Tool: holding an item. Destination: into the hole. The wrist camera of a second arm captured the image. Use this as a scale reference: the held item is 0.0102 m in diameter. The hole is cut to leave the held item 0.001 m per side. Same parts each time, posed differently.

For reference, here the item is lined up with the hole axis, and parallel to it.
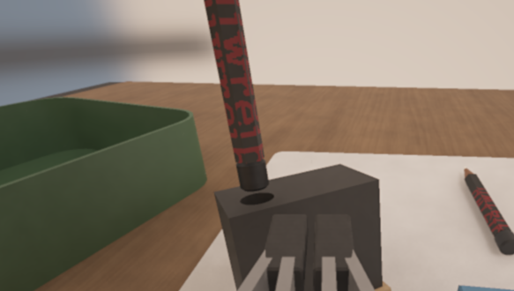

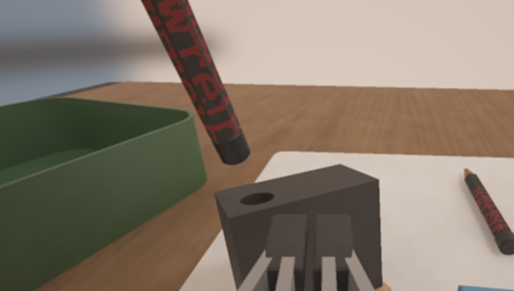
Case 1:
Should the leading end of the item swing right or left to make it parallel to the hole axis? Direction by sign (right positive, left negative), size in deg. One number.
-11
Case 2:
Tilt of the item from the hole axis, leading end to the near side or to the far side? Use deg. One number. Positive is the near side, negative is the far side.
-20
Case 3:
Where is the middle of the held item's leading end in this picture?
(237, 157)
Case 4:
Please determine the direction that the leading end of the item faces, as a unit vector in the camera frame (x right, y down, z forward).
[0.18, 0.71, 0.68]

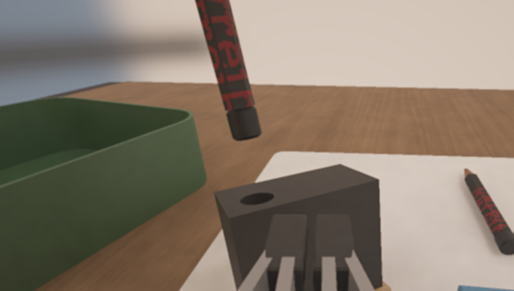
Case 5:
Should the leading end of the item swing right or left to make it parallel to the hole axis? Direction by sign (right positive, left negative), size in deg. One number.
-4
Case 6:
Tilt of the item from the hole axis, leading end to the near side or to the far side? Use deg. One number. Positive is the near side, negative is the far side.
2
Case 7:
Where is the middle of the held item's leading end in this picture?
(248, 138)
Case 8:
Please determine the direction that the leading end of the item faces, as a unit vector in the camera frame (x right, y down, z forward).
[0.18, 0.92, 0.34]

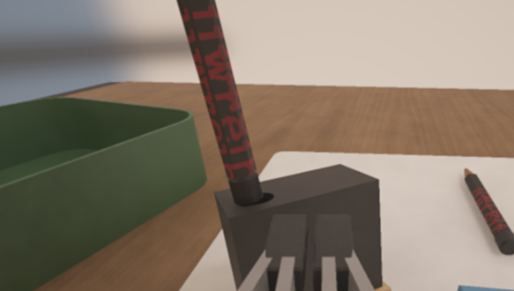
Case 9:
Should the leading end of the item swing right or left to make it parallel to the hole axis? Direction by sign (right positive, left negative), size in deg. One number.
-4
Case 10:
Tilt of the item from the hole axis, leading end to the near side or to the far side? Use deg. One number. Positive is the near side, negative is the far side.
-3
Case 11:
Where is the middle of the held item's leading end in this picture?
(249, 200)
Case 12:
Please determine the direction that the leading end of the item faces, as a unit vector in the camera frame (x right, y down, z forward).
[0.14, 0.90, 0.42]
